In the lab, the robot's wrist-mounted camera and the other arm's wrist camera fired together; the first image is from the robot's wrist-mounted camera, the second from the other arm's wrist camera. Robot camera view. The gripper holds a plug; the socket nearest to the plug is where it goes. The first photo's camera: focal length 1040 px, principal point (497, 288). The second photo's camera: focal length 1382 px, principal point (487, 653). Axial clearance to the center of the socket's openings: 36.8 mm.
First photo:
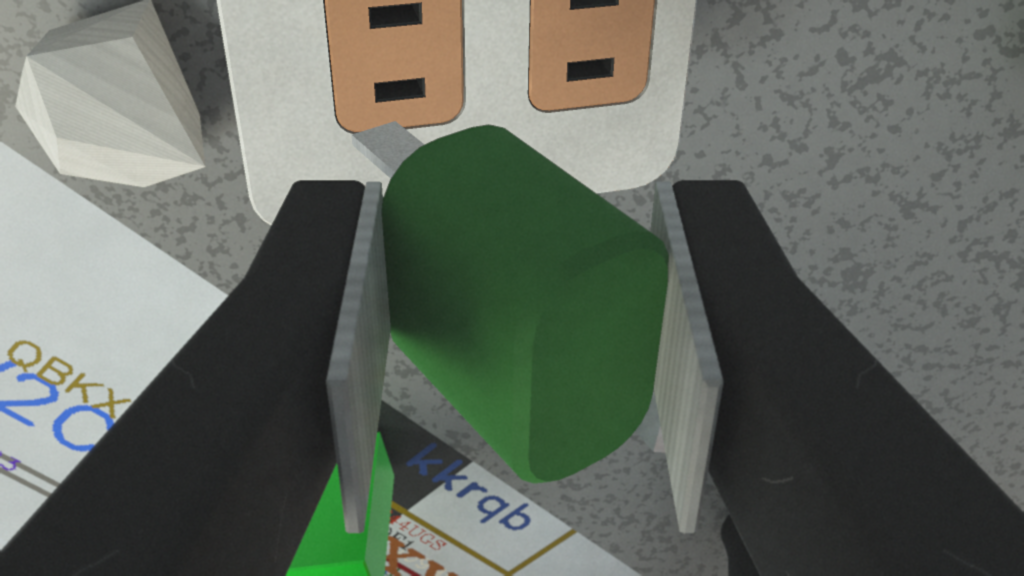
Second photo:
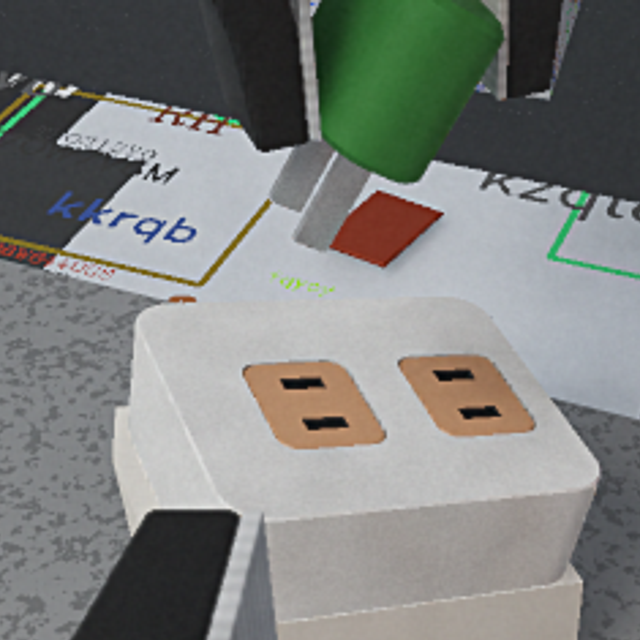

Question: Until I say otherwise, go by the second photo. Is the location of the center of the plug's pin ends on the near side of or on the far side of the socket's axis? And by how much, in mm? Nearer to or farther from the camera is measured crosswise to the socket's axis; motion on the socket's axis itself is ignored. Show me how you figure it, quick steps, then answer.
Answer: The second photo: tip at (295, 225), socket at (314, 402)
The first photo: tip at (375, 174), socket at (397, 53)
Let g be the gap along the axis, d the offset away from the second photo's camera, and s the offset to the right in the second photo
s ≈ -8.5 mm
In the second photo it looks 28.3 mm out along the axis: 0.83 g + 0.56 d + 0.01 s = 28.3
In the first photo it looks 13.1 mm out along the axis: 0.43 g - 0.67 d + 0.61 s = 13.1
Solving: g = 36.7 mm, d = -3.7 mm
=> 3.7 mm to the near side
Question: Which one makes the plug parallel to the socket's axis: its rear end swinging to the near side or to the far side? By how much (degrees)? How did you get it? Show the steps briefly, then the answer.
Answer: If it were straight, the plug would be seen about 62° from end-on
It's seen about 71° from end-on
Its rear end leans 71 - 62 = 9° to the far side, so its tip points to the near side
=> 9 deg to the near side
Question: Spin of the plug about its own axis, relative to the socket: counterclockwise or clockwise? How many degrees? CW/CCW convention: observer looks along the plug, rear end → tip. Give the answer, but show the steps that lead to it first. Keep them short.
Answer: Across its tip, its midline runs from (279, 219) to (310, 231)
Matched to the socket, that would run from (279, 219) to (310, 231)
So it's rolled about 0°
=> 0 deg
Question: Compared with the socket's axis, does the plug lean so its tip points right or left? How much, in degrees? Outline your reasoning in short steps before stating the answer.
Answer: Tip at (295, 225)
30 mm back along its center line: (384, 66)
If it were straight, that would be at (323, 48)
The difference has a component of 63.8 px right
At about 6.51 px/mm, that's 63.8 / 6.51 = 9.8 mm
Its rear end leans asin(9.8 / 30) = 19° that way, so its tip points left
=> 19 deg left
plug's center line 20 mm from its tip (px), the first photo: (459, 249)
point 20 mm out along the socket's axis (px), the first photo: (421, 110)
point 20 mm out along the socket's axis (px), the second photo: (330, 311)
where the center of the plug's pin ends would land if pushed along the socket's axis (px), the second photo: (267, 405)
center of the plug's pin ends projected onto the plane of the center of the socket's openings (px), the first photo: (340, 58)
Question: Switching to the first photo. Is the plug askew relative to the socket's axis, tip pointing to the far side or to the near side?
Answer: near side
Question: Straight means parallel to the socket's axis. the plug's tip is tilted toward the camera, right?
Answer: yes
